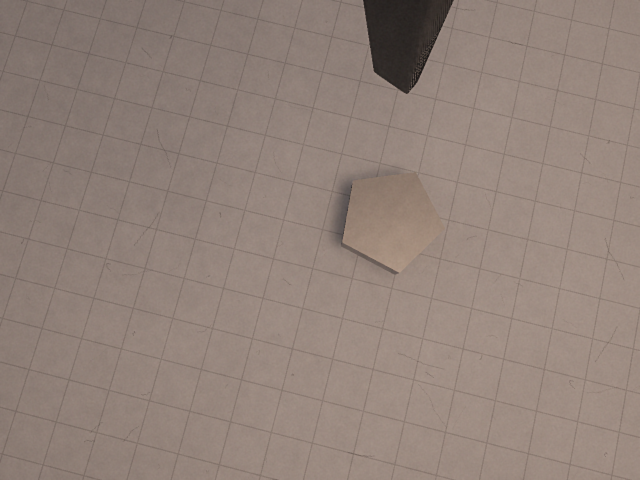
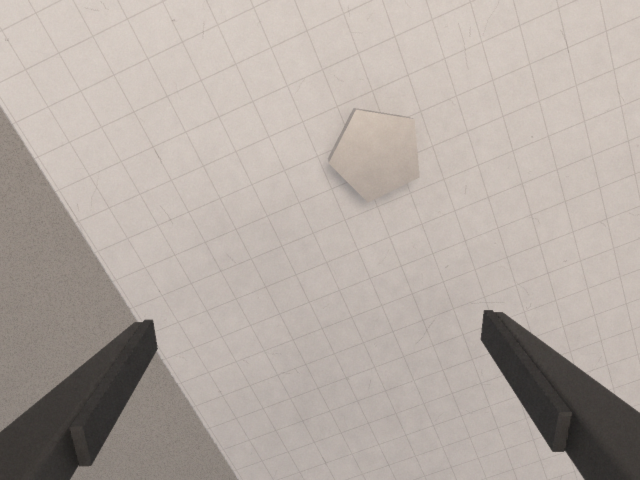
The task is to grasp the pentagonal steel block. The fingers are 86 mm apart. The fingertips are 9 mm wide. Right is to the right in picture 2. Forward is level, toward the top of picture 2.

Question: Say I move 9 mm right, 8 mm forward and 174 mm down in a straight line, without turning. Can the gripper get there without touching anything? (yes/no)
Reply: no
